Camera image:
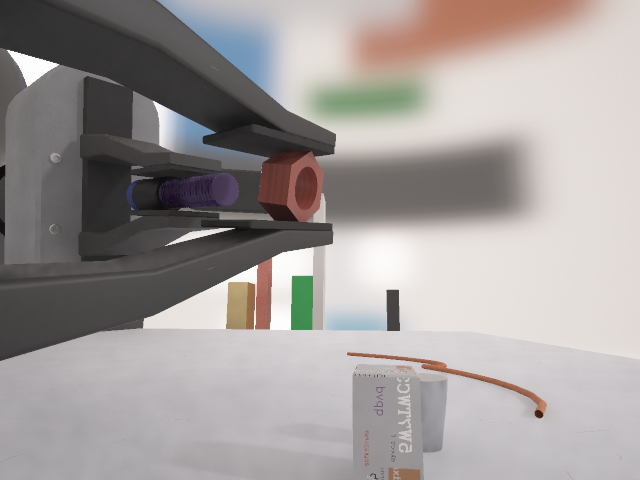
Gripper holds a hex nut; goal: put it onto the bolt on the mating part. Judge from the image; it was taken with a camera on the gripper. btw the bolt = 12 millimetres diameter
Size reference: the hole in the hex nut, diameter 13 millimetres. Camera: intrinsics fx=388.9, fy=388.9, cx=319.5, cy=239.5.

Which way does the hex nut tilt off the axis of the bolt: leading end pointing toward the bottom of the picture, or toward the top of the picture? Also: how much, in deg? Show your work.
Leading end at (278, 185)
10 mm back along its center line: (306, 188)
If it were straight, that would be at (302, 183)
The difference has a component of 5.3 px toward the bottom of the picture
At about 3.43 px/mm, that's 5.3 / 3.43 = 1.5 mm
Its tail end leans asin(1.5 / 10) = 9° that way, so its leading end points toward the top of the picture
=> Up, 9 deg

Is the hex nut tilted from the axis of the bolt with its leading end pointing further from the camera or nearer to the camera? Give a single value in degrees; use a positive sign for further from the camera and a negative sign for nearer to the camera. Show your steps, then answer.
Leading end at (278, 185)
10 mm back along its center line: (306, 188)
If it were straight, that would be at (302, 183)
The difference has a component of 4.4 px further from the camera
At about 2.3 px/mm, that's 4.4 / 2.3 = 1.9 mm
Its tail end leans asin(1.9 / 10) = 11° that way, so its leading end points nearer to the camera
=> -11

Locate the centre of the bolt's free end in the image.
(226, 189)

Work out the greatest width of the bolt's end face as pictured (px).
33 px

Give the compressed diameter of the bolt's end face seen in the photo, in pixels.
27 px

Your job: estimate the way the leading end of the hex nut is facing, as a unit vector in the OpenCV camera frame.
[-0.87, -0.15, 0.46]

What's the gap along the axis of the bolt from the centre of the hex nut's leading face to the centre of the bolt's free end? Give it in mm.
26.3 mm

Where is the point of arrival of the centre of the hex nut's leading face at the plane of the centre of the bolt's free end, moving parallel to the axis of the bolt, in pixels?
(226, 189)
